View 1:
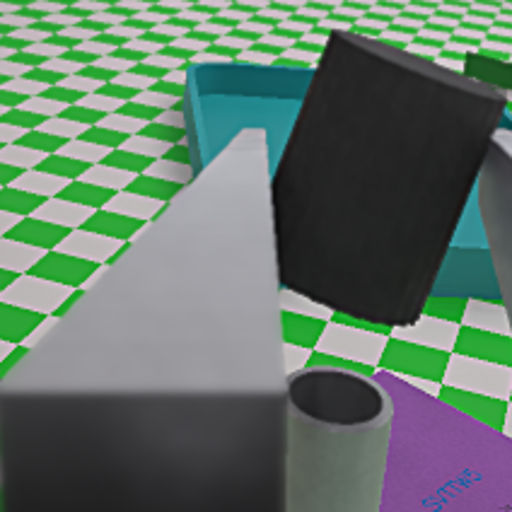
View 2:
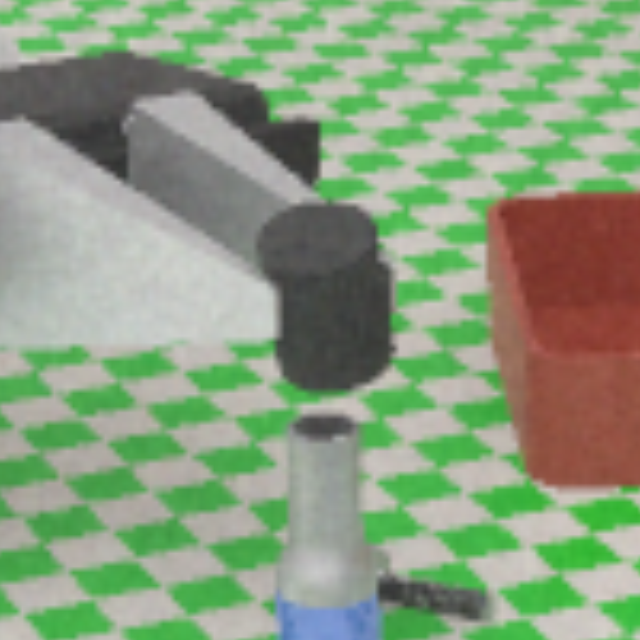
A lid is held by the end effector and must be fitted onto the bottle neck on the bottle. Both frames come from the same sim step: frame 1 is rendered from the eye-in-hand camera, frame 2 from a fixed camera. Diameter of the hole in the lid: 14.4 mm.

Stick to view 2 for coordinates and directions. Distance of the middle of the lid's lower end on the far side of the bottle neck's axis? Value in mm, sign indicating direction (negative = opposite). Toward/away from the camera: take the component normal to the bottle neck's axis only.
-0.1
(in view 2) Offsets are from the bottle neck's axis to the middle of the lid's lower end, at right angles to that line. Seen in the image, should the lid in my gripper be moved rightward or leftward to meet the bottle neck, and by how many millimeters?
Leftward, 2.4 mm
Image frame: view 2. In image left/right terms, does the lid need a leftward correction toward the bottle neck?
Yes
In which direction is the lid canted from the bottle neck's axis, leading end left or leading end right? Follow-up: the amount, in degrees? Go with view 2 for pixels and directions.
6° right
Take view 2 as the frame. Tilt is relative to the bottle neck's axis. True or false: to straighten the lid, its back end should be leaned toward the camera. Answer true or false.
false
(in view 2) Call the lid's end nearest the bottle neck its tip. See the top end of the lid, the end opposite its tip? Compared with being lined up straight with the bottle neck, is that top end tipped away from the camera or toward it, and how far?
Toward the camera, 16 degrees.
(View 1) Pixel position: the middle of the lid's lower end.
[332, 280]
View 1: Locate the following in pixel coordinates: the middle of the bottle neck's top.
[335, 396]
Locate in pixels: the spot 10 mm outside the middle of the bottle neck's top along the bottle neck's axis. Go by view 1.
[346, 311]
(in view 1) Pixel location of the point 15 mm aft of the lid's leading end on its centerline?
[384, 150]
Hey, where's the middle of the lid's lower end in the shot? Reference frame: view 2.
[336, 356]
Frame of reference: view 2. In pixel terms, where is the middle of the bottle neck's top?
[323, 426]
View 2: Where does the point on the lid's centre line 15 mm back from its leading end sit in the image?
[324, 284]
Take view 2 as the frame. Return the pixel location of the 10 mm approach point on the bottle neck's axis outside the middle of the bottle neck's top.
[322, 370]
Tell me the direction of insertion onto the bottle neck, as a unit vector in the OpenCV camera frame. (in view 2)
[0.03, 0.93, 0.37]
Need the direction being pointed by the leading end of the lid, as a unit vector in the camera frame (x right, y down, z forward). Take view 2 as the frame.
[0.14, 0.78, 0.61]
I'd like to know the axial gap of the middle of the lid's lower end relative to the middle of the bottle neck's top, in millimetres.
12.5
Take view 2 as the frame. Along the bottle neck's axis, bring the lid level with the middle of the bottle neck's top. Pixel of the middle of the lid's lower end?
[338, 426]
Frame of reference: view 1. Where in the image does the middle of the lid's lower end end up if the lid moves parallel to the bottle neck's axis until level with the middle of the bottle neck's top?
[318, 386]
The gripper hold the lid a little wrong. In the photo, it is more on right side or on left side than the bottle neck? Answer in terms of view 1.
Left side
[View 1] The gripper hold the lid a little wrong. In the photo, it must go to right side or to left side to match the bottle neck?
Right side
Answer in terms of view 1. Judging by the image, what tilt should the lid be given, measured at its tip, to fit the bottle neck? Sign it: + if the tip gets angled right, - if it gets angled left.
14°
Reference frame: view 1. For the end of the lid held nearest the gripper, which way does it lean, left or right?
right
